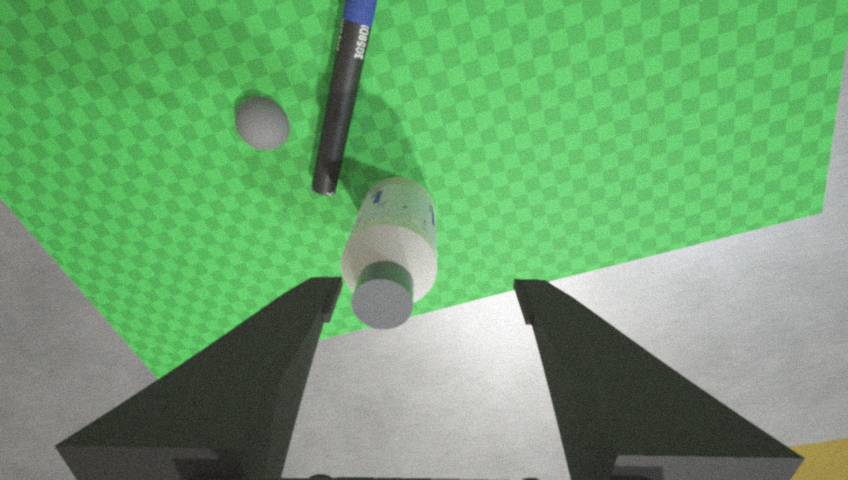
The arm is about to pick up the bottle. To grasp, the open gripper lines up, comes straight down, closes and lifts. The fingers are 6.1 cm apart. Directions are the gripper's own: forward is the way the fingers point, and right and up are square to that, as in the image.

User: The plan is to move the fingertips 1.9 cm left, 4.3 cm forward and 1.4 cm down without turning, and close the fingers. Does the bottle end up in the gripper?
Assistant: No.
